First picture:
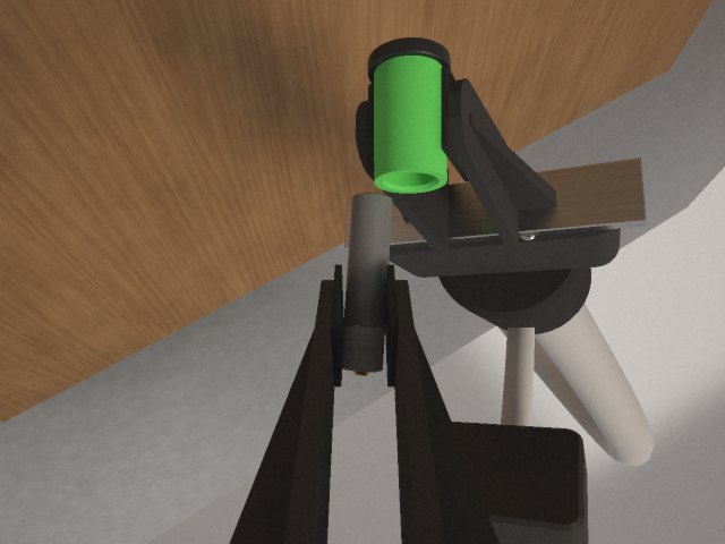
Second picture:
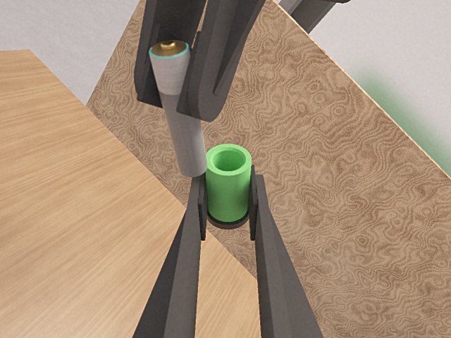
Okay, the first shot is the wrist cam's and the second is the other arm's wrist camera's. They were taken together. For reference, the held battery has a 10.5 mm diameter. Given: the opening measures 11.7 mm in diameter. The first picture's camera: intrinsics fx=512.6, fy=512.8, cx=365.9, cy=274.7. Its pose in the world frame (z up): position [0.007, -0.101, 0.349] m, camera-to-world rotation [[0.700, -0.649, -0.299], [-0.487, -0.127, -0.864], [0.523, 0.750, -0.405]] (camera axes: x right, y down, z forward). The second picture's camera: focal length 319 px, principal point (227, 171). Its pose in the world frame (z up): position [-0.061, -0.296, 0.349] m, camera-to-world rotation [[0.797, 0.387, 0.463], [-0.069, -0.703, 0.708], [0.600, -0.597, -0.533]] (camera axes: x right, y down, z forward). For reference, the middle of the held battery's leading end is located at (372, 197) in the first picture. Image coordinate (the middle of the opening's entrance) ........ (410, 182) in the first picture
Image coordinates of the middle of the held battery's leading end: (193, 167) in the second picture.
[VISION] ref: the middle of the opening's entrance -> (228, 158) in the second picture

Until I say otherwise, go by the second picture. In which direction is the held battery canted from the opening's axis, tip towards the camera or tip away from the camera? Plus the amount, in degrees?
0 deg
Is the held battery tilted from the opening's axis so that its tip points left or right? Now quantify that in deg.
4 deg right
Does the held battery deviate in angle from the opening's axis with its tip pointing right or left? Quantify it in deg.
4 deg right
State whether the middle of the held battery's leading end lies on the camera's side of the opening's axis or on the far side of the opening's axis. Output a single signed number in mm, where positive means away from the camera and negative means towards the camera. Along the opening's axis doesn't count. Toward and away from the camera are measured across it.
-4.5
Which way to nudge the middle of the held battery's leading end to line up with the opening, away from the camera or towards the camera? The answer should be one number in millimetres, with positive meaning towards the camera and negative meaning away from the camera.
-4.5
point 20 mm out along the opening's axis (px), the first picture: (411, 264)
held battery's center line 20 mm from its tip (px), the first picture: (367, 274)
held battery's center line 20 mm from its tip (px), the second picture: (184, 122)
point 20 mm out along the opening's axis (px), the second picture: (228, 113)
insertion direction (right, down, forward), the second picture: [0.00, 0.71, 0.70]
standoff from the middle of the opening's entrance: 0.7 mm
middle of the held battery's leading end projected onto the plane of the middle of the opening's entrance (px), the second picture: (193, 168)
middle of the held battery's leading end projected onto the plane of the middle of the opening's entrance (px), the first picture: (372, 195)
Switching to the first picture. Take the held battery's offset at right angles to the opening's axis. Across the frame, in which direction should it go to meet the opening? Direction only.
right
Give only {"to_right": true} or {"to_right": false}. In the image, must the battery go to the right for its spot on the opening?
{"to_right": true}
